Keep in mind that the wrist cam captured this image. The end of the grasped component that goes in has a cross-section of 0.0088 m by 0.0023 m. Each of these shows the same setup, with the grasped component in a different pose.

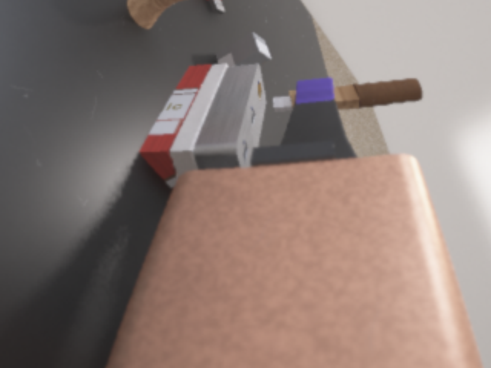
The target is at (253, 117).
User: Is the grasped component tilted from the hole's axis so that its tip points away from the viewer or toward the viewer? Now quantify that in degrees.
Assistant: 10 degrees toward
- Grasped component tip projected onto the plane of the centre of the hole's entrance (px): (253, 106)
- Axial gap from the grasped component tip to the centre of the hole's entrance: 10.2 mm

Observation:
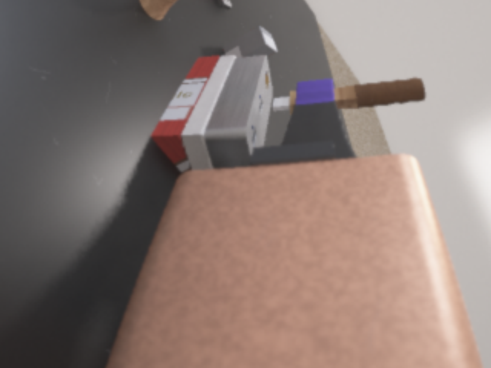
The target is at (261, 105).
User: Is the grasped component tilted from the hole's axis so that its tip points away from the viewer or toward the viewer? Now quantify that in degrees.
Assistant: 0 degrees
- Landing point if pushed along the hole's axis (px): (261, 105)
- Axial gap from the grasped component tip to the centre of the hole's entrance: 6.2 mm

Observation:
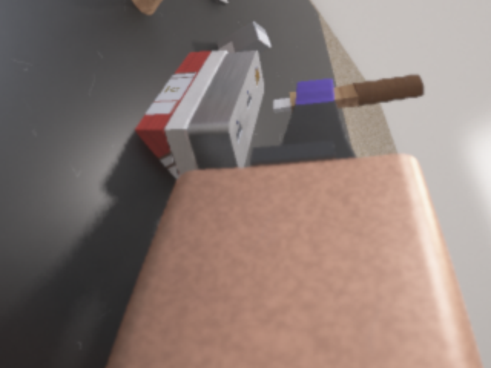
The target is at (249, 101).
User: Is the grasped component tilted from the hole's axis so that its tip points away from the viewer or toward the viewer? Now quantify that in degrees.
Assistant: 6 degrees toward
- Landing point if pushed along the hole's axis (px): (250, 108)
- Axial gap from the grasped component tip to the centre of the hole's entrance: 11.7 mm

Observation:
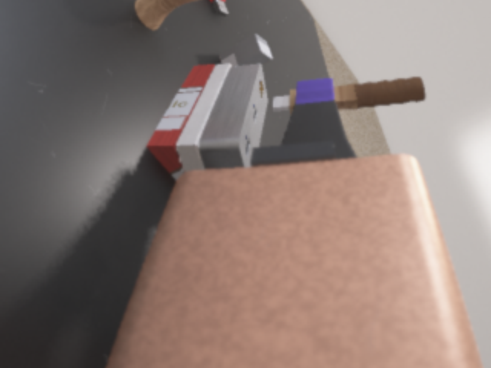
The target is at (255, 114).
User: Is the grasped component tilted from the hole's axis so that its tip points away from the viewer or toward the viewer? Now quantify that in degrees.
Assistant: 0 degrees
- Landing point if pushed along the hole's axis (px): (253, 106)
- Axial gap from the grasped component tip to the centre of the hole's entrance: 10.3 mm

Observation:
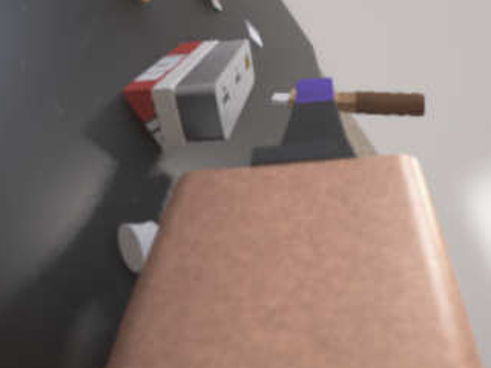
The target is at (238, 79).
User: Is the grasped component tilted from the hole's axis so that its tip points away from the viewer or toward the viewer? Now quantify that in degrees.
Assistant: 3 degrees away
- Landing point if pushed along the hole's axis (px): (242, 101)
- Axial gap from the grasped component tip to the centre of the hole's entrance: 16.1 mm

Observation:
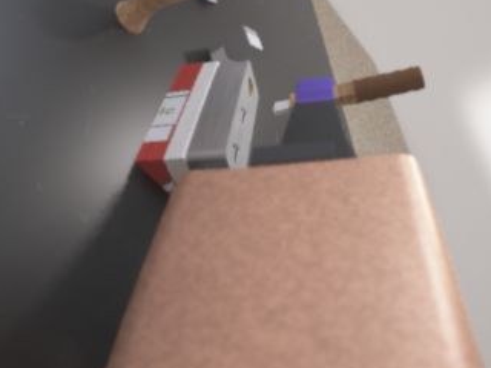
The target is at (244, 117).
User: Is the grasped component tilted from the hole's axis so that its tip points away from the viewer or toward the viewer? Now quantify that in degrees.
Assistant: 3 degrees away
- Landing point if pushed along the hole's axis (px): (245, 112)
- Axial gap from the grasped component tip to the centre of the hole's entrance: 15.3 mm

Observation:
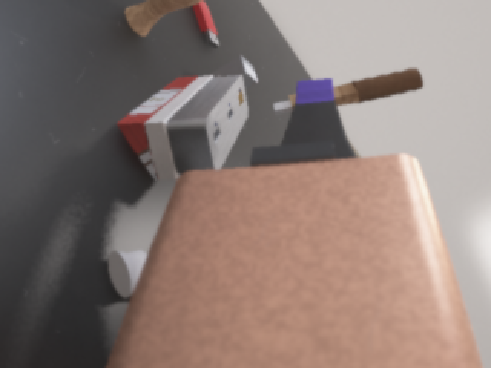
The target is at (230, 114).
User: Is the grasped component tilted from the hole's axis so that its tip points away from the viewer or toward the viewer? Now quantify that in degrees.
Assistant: 6 degrees toward
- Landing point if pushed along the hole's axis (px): (228, 113)
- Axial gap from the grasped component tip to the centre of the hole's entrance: 23.4 mm

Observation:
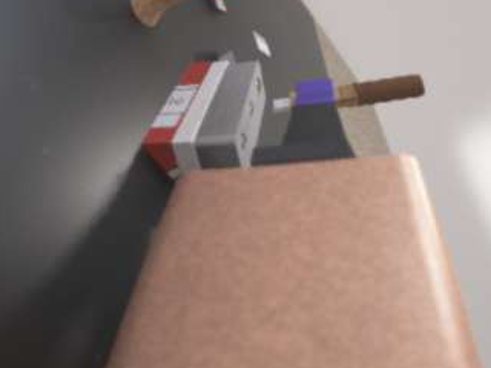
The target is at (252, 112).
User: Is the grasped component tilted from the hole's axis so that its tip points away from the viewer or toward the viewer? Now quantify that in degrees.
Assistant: 4 degrees toward
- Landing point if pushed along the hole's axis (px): (251, 108)
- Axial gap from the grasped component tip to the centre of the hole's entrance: 11.2 mm
